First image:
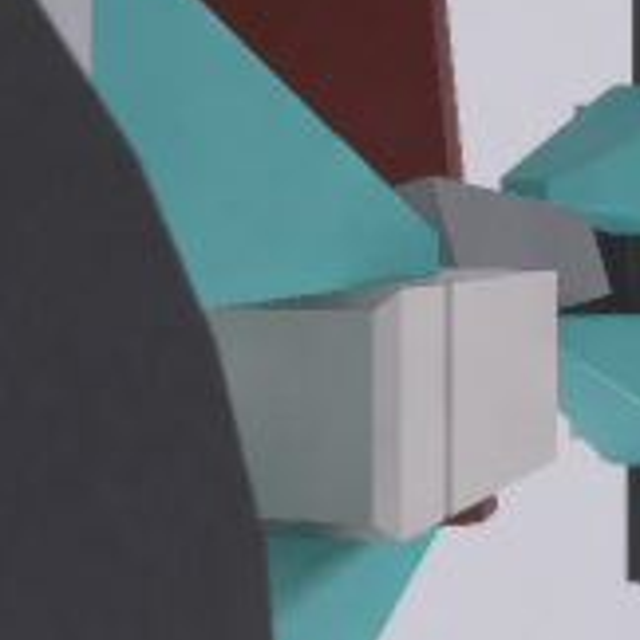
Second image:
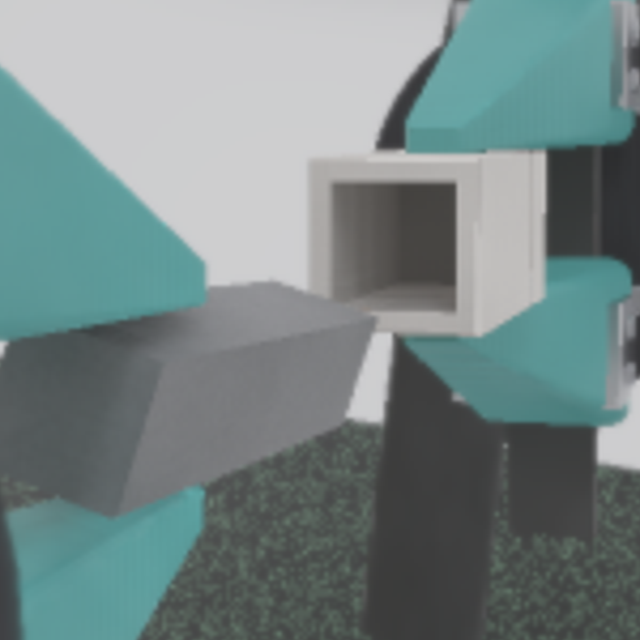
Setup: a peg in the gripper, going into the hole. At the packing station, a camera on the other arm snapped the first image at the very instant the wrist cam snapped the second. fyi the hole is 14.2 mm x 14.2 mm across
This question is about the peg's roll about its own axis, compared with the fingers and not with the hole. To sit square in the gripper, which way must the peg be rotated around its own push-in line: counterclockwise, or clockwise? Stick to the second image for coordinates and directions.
It must be rotated counterclockwise, by 17 degrees.
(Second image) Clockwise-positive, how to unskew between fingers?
-17°
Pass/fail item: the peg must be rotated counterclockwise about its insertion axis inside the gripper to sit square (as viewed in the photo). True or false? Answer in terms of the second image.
True
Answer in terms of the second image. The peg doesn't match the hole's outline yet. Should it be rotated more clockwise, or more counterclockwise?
It should be rotated more counterclockwise.
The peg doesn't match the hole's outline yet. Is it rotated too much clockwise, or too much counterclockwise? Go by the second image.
It's rotated too much clockwise.
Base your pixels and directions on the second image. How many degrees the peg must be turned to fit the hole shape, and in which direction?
17° counterclockwise
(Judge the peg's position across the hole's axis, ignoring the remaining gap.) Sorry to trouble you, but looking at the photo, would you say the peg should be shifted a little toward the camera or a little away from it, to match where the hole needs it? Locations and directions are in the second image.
toward
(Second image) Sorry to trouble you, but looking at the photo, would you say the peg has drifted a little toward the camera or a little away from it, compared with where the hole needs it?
away
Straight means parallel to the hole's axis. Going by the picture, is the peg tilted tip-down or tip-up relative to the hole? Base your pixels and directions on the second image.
tip-down
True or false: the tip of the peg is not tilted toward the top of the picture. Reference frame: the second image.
True
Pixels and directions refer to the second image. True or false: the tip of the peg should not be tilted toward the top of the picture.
False
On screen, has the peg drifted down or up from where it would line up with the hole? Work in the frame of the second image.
Down
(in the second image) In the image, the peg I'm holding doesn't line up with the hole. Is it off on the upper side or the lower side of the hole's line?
lower
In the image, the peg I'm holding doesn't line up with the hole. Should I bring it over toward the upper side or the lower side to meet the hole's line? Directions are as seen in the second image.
upper
